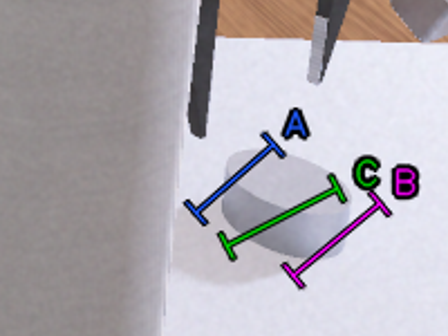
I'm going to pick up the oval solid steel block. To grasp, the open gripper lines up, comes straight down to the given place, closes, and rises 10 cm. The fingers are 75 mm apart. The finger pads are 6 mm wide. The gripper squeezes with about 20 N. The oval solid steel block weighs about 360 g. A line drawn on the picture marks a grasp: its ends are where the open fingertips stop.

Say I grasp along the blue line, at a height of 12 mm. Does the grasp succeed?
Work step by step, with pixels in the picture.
Open fingertips: (195, 212) and (273, 144)
Way in: clear.
The fingers overlap it by 10 mm from their tips.
They meet a corner or a slope.
That's too steep for friction to hold.
Answer: No
